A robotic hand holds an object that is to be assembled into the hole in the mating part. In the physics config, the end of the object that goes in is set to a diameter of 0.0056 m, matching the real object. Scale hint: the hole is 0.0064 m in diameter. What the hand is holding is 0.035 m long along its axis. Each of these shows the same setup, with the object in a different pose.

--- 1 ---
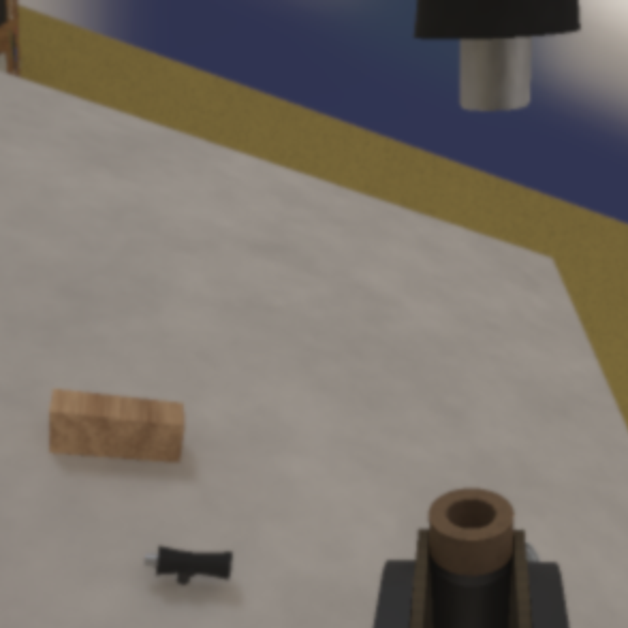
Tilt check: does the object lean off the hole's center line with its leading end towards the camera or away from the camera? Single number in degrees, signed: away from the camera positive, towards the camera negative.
0.0
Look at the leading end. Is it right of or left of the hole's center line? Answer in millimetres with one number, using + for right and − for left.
1.8
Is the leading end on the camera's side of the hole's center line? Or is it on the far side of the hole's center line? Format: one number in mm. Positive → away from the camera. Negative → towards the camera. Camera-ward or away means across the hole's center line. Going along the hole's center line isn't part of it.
-6.2
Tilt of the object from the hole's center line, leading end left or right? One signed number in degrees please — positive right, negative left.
0.0
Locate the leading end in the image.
(494, 105)

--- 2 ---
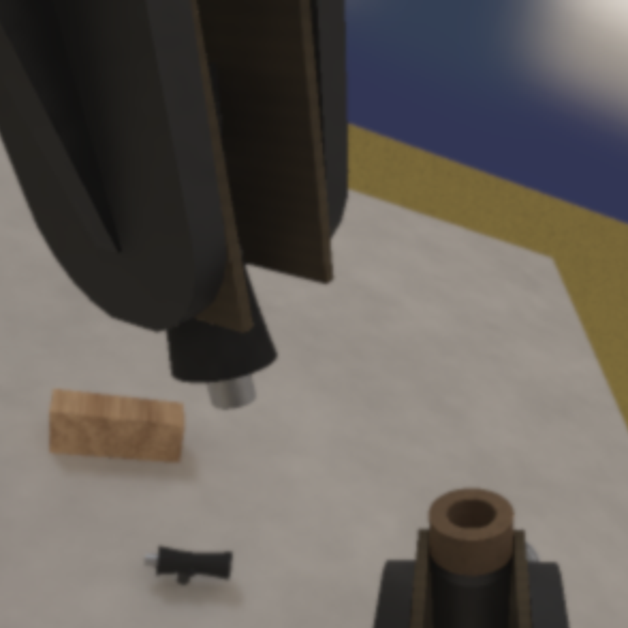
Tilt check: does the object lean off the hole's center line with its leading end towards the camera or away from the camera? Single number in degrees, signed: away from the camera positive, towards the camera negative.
-6.2
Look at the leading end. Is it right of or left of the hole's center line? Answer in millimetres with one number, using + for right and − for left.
-28.4
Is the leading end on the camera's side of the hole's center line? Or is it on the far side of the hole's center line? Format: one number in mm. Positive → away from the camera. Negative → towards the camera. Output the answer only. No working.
9.7
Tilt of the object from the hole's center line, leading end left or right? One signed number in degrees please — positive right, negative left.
2.4
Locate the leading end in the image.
(234, 401)
